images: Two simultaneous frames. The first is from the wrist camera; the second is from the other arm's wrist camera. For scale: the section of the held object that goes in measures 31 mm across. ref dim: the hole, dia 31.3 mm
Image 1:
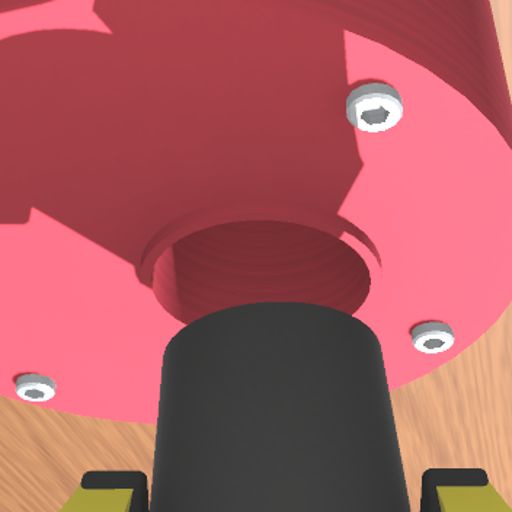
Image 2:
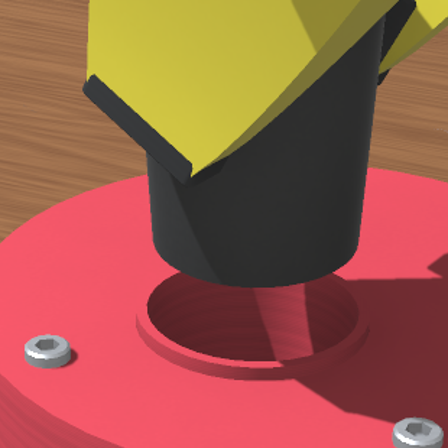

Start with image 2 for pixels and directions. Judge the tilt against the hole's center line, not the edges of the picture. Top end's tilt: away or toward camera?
toward
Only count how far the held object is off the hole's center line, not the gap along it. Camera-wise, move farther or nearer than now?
Farther
